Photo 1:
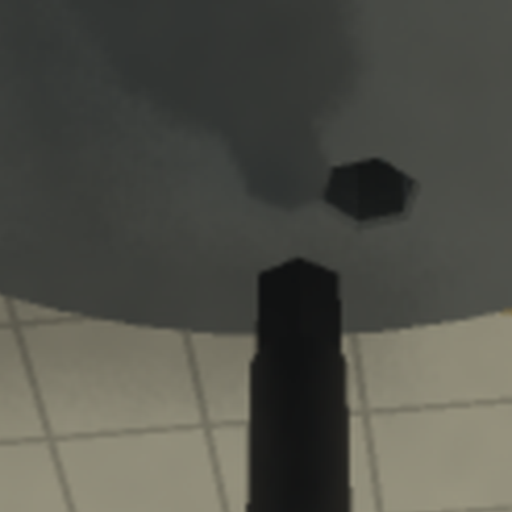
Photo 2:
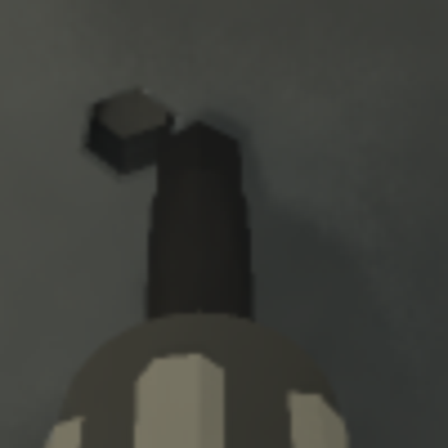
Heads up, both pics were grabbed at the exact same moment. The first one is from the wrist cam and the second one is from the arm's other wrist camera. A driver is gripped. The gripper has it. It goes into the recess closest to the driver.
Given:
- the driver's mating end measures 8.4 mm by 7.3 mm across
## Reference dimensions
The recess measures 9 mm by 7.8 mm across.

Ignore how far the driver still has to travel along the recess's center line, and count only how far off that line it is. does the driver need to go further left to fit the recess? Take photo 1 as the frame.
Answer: no
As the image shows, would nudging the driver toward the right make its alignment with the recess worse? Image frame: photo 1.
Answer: No
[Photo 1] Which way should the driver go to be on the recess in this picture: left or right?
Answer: right
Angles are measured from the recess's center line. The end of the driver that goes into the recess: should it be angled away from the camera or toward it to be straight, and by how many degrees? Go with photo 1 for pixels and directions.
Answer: Toward the camera, 4°
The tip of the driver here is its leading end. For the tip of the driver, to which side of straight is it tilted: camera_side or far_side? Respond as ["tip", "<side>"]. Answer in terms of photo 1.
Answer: ["tip", "far_side"]
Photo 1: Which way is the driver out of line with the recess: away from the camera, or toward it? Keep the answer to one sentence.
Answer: It is out of line away from the camera.
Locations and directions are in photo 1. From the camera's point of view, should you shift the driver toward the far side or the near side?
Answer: The near side
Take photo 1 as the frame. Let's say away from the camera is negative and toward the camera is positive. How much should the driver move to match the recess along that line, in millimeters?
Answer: +1.5 mm
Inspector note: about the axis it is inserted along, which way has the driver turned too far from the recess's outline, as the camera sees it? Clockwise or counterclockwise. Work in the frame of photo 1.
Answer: counterclockwise
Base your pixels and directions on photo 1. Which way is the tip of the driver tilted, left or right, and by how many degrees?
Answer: Left, 2 degrees
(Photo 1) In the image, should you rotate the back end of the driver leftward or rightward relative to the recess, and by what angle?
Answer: Leftward, 2°
